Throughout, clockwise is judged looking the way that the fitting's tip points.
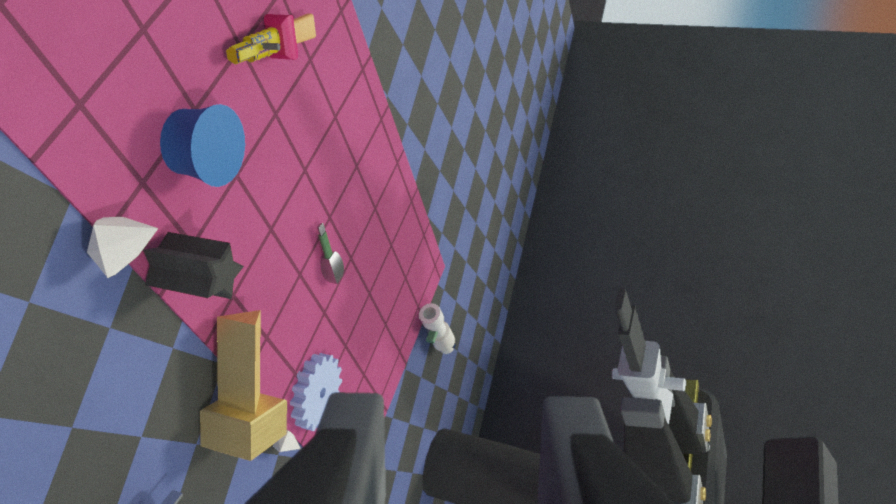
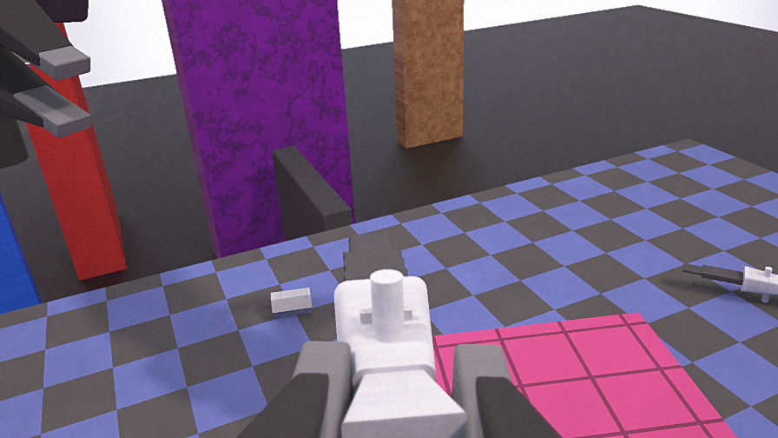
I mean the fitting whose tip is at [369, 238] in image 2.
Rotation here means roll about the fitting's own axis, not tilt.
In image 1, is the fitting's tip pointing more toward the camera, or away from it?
toward
